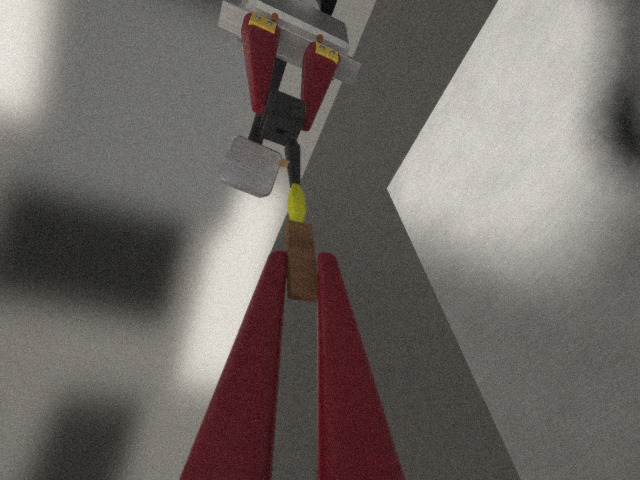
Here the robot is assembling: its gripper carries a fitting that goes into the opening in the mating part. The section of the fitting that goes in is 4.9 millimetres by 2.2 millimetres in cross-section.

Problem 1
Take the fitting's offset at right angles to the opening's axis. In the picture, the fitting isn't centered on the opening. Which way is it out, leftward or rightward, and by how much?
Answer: Rightward, 5 mm
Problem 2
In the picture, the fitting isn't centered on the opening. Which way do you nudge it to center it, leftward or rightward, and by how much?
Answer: Leftward, 5 mm
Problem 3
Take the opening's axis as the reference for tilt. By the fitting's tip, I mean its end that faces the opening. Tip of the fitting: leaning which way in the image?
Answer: Left
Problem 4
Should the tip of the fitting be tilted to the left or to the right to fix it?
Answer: The tip should be tilted to the right.
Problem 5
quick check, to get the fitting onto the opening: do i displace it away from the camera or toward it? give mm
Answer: away from the camera, 2 mm
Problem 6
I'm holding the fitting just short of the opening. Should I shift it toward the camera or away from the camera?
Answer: I should shift it away from the camera.
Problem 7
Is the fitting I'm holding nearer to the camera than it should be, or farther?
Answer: It's nearer than it should be.
